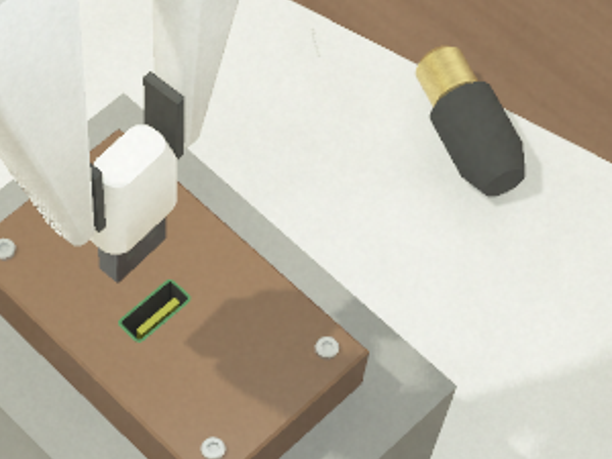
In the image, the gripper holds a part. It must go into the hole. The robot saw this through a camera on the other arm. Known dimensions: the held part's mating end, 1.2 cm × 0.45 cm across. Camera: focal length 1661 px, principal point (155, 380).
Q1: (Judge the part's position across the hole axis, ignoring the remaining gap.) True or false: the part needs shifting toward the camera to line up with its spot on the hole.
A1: False
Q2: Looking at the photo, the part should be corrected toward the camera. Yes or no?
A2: No
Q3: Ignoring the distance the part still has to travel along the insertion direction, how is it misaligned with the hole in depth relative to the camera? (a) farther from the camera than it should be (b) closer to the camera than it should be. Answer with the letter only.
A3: b
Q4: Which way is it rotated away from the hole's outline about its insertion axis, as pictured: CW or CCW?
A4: CCW
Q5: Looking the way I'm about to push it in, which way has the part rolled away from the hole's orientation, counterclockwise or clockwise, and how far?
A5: Counterclockwise, 3.9°.
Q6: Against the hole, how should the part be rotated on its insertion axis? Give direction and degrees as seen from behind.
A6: Clockwise 3.9°
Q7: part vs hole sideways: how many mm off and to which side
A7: 3.5 mm, left
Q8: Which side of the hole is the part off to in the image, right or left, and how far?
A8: Left, 3.5 mm
